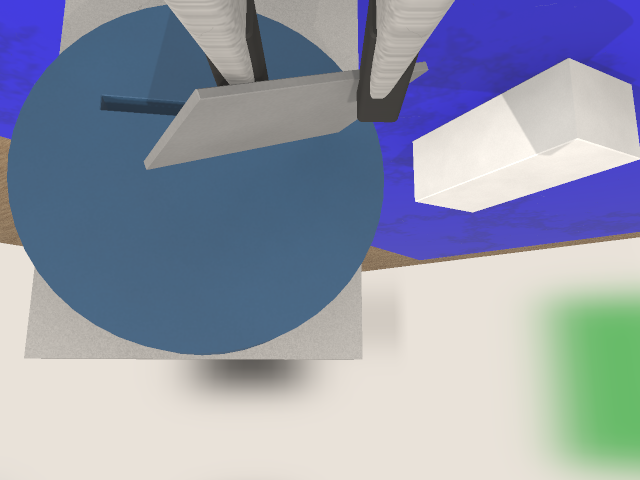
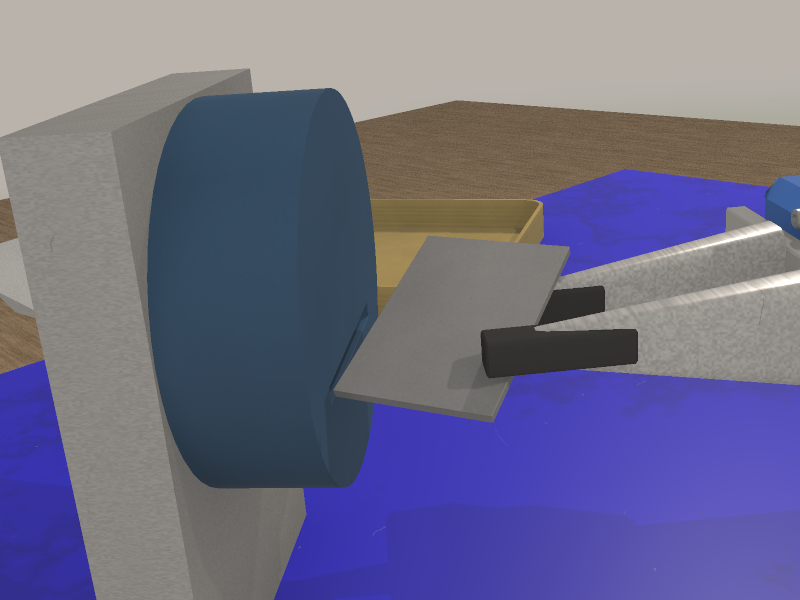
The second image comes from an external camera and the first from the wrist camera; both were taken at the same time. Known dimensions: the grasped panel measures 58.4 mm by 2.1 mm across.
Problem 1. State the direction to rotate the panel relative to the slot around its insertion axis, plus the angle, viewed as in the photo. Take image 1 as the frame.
clockwise, 22°
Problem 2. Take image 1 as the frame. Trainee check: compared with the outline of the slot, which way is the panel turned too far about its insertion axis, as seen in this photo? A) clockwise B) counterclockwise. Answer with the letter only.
B
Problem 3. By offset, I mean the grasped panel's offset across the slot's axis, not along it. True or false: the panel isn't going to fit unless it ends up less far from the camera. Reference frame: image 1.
False
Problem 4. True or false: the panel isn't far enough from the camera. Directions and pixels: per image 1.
True
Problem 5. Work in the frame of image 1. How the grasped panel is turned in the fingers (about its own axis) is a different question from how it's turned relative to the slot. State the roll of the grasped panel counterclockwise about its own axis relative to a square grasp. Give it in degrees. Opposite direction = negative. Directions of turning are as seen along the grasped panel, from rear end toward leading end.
22
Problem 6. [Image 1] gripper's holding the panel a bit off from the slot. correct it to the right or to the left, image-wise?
to the left
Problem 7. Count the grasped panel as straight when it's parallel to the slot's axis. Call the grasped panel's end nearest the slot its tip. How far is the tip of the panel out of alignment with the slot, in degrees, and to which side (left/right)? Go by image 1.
20 degrees, left
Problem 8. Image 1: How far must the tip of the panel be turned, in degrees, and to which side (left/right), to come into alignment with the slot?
20 degrees, right
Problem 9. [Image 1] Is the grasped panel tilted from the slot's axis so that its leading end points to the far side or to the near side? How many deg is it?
near side, 1°
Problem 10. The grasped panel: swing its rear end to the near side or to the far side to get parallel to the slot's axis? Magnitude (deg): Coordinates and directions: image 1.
near side, 1°
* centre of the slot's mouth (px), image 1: (211, 110)
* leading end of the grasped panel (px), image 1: (251, 145)
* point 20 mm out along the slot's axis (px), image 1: (209, 75)
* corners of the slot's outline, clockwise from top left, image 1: (101, 95), (314, 112), (314, 125), (100, 109)
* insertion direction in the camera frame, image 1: [-0.17, 0.21, 0.96]
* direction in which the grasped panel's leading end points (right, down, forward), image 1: [-0.50, 0.20, 0.84]
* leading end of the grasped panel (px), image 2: (384, 310)
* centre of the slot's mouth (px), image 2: (351, 347)
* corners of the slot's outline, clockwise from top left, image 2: (367, 301), (368, 315), (331, 404), (329, 388)
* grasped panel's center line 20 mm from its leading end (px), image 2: (456, 318)
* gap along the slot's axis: 11.9 mm
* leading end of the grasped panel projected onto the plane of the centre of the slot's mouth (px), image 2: (338, 311)
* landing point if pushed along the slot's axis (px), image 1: (249, 161)
